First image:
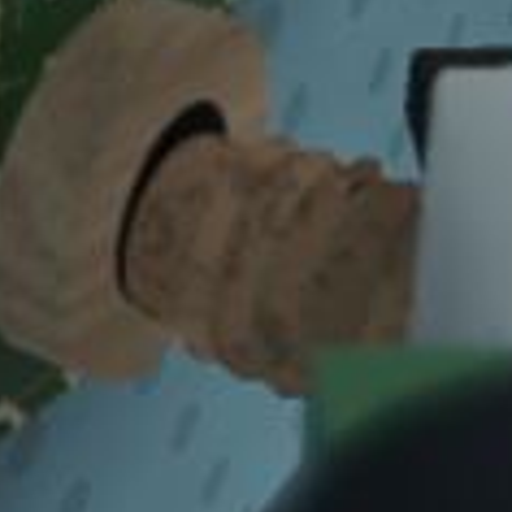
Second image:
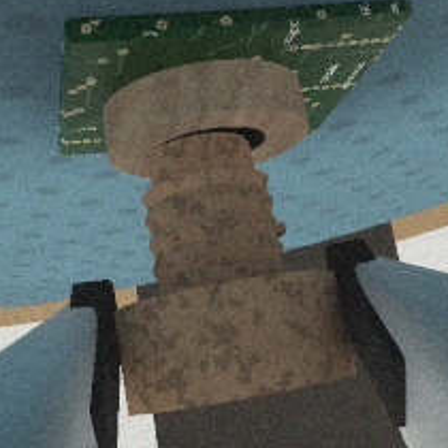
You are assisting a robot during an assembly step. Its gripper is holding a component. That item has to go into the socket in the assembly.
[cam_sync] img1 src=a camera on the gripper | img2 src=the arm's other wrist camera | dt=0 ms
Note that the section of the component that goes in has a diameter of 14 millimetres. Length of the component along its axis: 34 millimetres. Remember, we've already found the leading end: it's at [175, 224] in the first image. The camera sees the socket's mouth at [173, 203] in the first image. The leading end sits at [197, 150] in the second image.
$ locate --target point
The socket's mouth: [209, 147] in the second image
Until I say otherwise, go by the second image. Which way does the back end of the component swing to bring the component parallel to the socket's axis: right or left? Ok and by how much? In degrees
Left, 1 degree

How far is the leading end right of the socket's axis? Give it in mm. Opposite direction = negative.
-1.6
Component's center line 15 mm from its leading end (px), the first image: [363, 296]
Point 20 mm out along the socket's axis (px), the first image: [431, 303]
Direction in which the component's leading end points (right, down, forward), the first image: [-0.82, -0.31, 0.49]
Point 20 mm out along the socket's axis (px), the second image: [232, 290]
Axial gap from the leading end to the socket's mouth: 0.3 mm
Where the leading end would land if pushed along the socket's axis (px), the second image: [197, 148]
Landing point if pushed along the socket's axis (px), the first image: [172, 222]

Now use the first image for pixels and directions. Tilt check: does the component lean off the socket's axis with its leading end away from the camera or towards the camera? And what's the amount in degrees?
Away, 1 degree
